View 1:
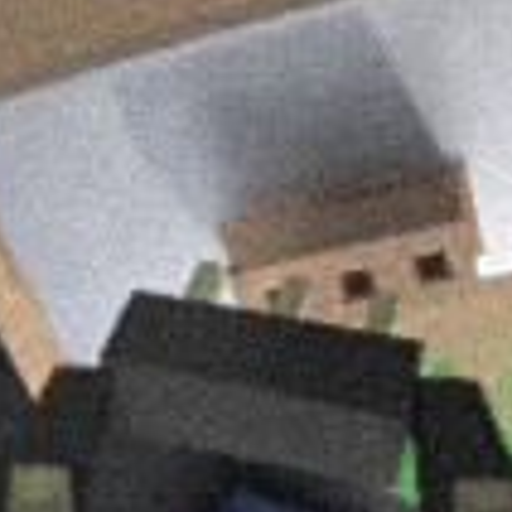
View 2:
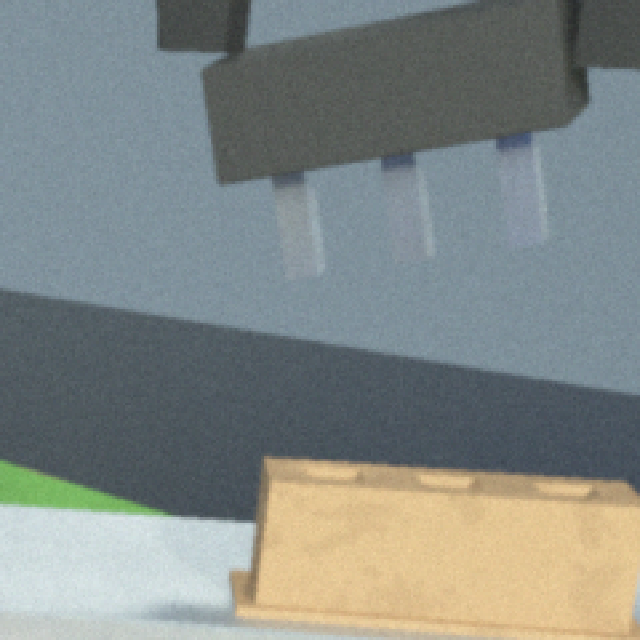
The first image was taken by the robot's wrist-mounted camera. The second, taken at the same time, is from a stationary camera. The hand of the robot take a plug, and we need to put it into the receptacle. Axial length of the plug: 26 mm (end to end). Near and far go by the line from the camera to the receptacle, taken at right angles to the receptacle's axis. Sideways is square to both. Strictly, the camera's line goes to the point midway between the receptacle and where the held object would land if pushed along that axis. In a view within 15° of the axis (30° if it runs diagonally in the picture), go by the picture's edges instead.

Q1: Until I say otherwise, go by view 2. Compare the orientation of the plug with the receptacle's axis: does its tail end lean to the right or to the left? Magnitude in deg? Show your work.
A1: Leading end at (414, 258)
20 mm back along its center line: (391, 78)
If it were straight, that would be at (441, 72)
The difference has a component of 48.5 px to the left
At about 9.68 px/mm, that's 48.5 / 9.68 = 5.0 mm
Its tail end leans asin(5.0 / 20) = 14° that way, so its leading end points to the right
Answer: 14 degrees left
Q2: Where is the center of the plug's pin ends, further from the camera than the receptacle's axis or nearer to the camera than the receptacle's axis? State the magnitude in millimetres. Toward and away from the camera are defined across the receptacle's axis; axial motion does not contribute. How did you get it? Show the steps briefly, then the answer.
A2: View 2: leading end at (414, 258), receptacle at (449, 481)
View 1: leading end at (298, 286), receptacle at (356, 284)
Let g be the gap along the axis, d the offset away from view 2's camera, and s the offset to the right in view 2
s ≈ -7.0 mm
In view 2 it looks 24.3 mm out along the axis: 0.98 g + 0.18 d = 24.3
In view 1 it looks -0.5 mm out along the axis: 0.55 g - 0.83 d - 0.04 s = -0.5
Solving: g = 22.0 mm, d = 15.5 mm
Answer: 15.5 mm further
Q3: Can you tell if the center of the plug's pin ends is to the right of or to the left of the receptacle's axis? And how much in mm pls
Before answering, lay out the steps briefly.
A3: Leading end at (414, 258), receptacle at (449, 481)
Gap along the axis ≈ 21.9 mm
Pushed straight in, it lands at (386, 451)
Its miss has a component of 66.8 px to the left
Scale that way ≈ 9.51 px/mm
Offset = 66.8 / 9.51 = 7.0 mm
Answer: 7.0 mm left
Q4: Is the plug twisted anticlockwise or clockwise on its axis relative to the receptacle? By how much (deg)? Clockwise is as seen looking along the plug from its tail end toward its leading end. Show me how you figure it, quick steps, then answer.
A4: Across its leading end, its midline runs from (290, 276) to (546, 239)
Matched to the receptacle, that would run from (286, 284) to (546, 231)
So it's rolled about 18° clockwise
Answer: 18 degrees clockwise
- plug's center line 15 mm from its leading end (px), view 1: (271, 363)
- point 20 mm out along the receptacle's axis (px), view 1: (363, 362)
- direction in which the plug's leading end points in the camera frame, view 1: [0.30, -0.74, 0.60]
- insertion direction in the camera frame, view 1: [0.08, -0.67, 0.74]
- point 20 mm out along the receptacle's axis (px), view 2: (478, 295)
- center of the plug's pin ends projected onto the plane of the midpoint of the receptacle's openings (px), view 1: (297, 205)
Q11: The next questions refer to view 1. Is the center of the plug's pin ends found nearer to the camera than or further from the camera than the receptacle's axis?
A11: nearer
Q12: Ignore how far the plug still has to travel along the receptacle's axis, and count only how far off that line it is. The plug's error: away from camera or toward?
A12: Toward the camera.
